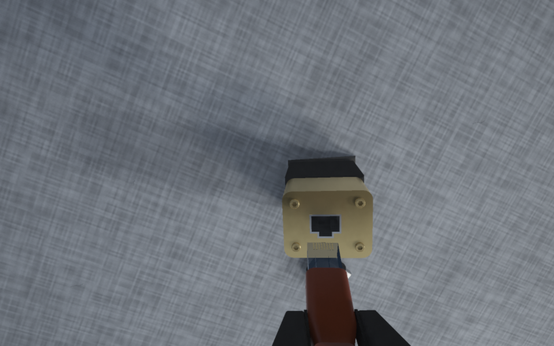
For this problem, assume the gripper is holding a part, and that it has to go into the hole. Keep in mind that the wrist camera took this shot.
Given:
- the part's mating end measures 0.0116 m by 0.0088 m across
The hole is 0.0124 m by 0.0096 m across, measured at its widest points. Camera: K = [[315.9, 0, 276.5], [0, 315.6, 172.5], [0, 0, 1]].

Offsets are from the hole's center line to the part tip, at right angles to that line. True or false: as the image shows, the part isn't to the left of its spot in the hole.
False
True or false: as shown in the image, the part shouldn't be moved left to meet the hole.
True
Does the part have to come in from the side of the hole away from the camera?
Yes
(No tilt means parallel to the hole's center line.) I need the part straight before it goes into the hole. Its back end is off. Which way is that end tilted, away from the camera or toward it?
Away from the camera.
